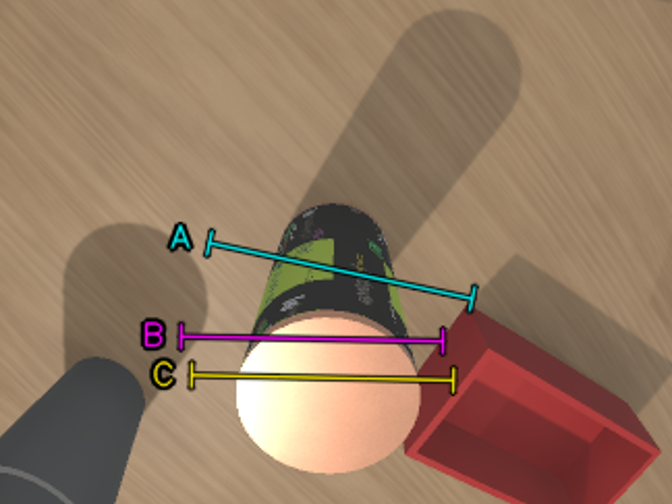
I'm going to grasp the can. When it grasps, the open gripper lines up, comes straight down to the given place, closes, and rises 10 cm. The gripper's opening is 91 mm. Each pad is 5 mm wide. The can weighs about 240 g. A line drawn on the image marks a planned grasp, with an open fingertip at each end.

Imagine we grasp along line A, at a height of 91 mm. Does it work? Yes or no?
No
